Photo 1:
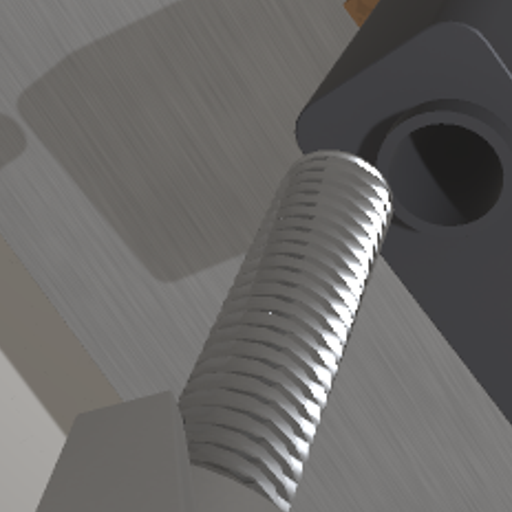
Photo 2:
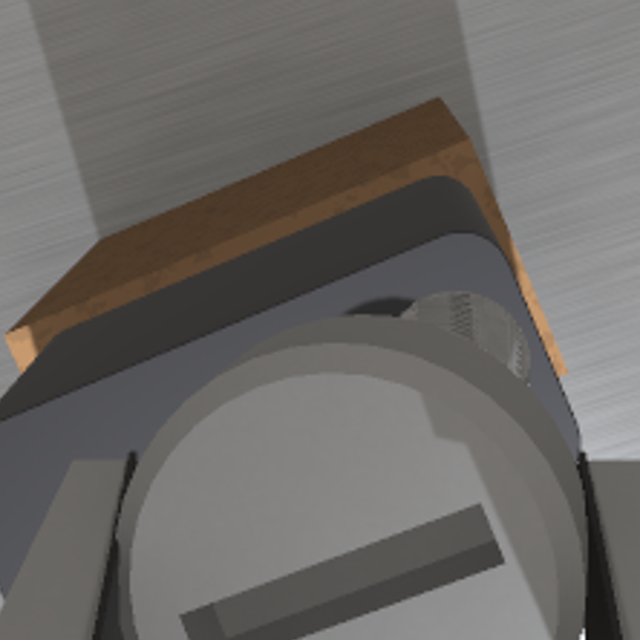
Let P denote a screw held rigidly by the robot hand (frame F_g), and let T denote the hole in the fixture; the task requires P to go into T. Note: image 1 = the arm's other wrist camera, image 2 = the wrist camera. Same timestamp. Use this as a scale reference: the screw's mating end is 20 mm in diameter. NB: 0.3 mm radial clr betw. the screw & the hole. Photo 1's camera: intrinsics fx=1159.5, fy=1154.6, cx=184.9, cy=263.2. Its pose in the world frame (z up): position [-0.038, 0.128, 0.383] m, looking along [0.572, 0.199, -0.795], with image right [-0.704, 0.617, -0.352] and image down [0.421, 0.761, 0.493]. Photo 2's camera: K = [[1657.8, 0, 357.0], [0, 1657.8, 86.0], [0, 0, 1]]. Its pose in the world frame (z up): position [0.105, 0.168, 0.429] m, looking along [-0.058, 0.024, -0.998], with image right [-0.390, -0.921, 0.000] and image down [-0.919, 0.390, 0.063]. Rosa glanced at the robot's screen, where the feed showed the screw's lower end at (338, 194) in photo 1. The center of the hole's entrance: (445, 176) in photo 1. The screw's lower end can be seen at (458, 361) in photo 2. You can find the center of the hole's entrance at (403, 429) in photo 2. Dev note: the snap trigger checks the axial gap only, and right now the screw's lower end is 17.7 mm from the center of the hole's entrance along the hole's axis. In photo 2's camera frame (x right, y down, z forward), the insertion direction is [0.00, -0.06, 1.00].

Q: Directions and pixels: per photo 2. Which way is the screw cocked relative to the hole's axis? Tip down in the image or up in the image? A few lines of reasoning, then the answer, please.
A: Tip at (458, 361)
50 mm back along its center line: (411, 453)
If it were straight, that would be at (488, 472)
The difference has a component of 16.9 px up in the image
At about 9.48 px/mm, that's 16.9 / 9.48 = 1.8 mm
Its back end leans asin(1.8 / 50) = 2° that way, so its tip points down in the image
So: Down
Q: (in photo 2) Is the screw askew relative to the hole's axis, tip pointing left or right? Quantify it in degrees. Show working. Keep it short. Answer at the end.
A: Tip at (458, 361)
50 mm back along its center line: (411, 453)
If it were straight, that would be at (488, 472)
The difference has a component of 77.0 px left
At about 9.63 px/mm, that's 77.0 / 9.63 = 8.0 mm
Its back end leans asin(8.0 / 50) = 9° that way, so its tip points right
So: 9° right
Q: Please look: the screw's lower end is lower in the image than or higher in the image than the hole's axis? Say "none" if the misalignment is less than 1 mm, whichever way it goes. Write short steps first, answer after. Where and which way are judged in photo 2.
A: Tip at (458, 361), hole at (403, 429)
Gap along the axis ≈ 17.7 mm
Pushed straight in, it lands at (451, 333)
Its miss has a component of 95.6 px up in the image
Scale that way ≈ 6.82 px/mm
Offset = 95.6 / 6.82 = 14.0 mm
So: Higher
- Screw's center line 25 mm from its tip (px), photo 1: (299, 288)
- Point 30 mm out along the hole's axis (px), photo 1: (412, 256)
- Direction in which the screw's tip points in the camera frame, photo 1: [0.33, -0.63, 0.70]
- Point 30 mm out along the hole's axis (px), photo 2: (410, 493)
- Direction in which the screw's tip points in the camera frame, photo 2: [0.16, -0.03, 0.99]
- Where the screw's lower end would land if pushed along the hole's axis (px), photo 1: (362, 152)
